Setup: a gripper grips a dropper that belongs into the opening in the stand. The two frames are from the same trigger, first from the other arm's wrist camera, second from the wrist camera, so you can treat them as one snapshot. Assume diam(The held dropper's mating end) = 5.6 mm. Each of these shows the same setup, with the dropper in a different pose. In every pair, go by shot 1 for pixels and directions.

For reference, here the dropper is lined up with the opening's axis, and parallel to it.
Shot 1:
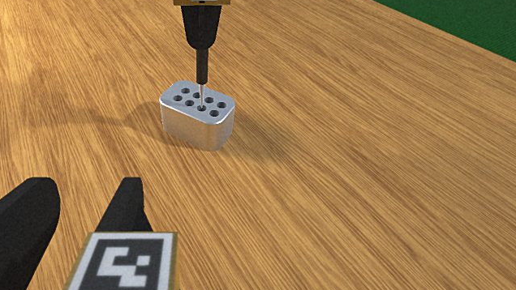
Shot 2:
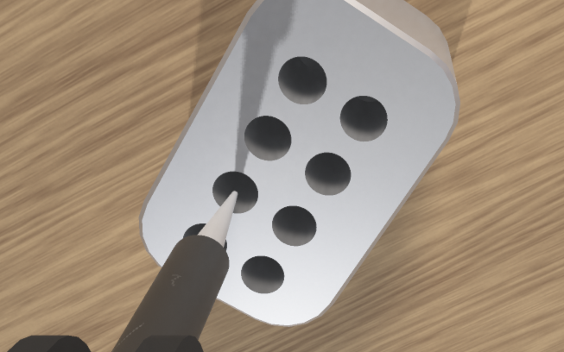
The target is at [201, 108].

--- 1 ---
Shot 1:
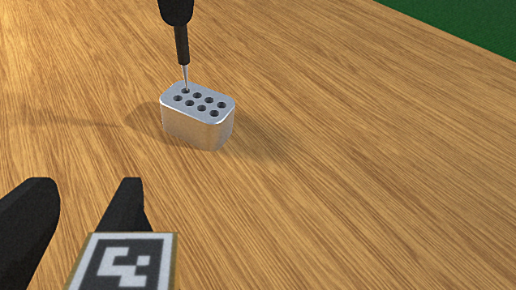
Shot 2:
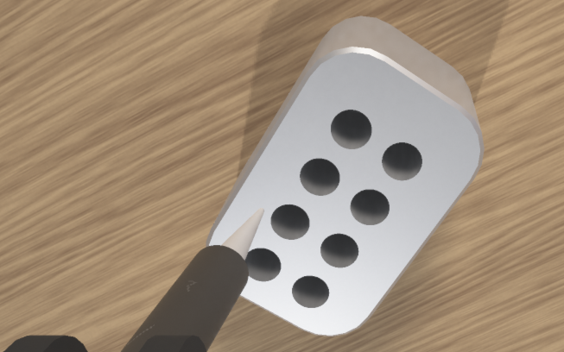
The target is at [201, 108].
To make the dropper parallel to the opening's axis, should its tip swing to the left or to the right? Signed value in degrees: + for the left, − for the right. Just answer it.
+3
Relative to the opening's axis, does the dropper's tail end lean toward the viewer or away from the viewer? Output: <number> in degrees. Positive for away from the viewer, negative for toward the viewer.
-4
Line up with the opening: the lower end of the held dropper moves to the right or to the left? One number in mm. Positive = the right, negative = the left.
+12.0

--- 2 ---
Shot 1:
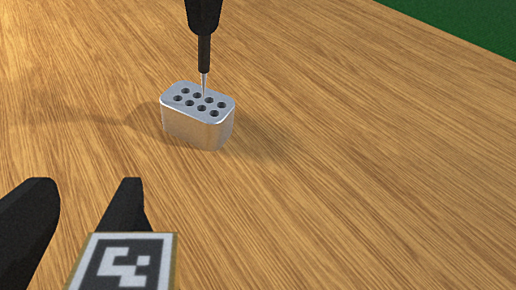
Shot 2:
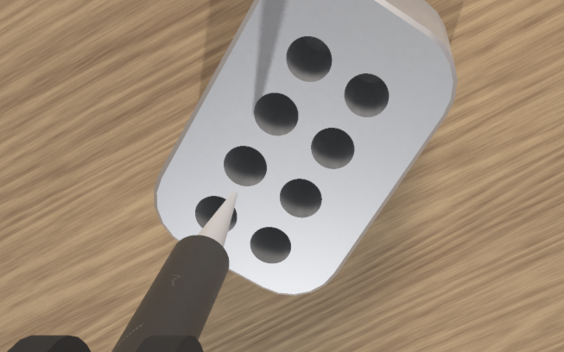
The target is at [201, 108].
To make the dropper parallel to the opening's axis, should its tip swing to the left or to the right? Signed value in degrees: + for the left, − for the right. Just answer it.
0
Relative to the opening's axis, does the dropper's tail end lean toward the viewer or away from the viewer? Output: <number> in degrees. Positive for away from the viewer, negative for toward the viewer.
0
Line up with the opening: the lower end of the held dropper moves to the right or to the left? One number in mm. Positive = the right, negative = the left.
-1.4
